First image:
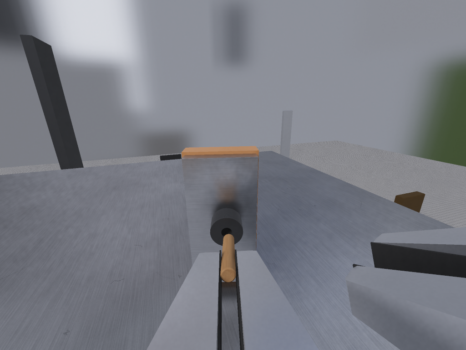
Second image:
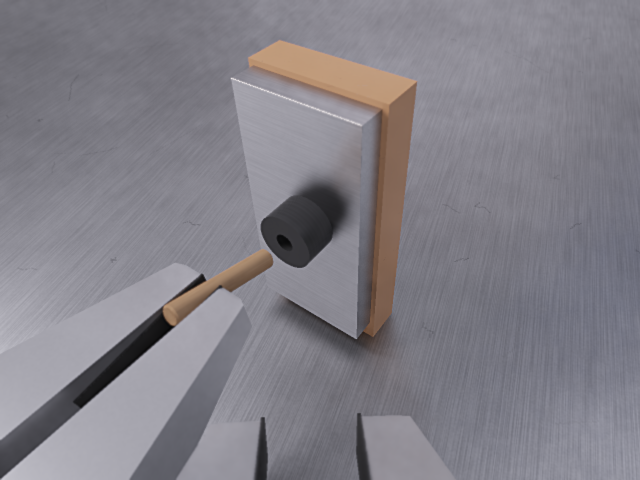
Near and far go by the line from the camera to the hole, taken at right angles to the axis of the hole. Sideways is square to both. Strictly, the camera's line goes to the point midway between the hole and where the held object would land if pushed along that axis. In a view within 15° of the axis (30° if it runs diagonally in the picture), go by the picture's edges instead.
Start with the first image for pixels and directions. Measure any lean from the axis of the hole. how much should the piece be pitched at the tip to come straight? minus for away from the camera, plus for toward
+14°
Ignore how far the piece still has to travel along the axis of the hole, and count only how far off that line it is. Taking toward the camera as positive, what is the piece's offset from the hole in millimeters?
2 mm
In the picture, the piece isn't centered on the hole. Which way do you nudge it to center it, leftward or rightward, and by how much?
Leftward, 1 mm
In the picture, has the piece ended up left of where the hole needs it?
No
